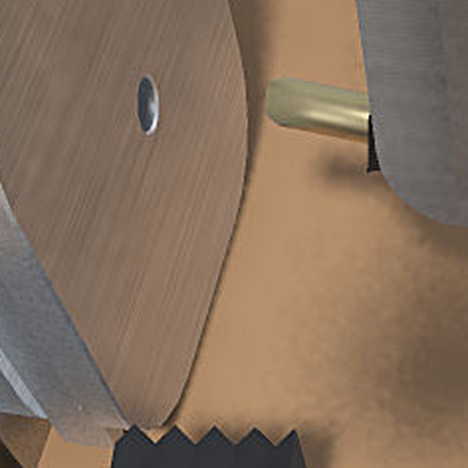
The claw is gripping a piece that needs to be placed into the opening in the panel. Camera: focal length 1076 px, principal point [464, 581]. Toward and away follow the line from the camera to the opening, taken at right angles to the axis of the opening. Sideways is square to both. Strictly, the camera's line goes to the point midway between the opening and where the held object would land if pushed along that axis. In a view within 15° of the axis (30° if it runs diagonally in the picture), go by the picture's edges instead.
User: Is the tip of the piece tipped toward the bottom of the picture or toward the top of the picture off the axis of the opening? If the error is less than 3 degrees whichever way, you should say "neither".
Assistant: Up

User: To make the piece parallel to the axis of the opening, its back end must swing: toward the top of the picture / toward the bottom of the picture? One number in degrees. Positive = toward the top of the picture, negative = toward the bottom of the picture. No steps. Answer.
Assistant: 4

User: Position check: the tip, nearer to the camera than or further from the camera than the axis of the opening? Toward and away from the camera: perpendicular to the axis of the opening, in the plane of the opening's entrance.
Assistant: Further

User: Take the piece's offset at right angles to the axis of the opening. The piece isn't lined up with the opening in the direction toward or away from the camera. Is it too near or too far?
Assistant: Too far
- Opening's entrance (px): [148, 104]
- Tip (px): [268, 98]
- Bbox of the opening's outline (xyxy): [138, 77, 157, 131]
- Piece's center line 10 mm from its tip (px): [347, 114]
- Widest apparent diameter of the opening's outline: 54 px
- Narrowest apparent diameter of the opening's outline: 19 px
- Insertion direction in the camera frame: [-0.99, -0.14, 0.06]
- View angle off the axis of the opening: 68 degrees
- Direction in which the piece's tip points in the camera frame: [-0.98, -0.19, -0.02]
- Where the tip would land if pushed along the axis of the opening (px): [157, 85]
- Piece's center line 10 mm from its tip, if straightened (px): [347, 107]
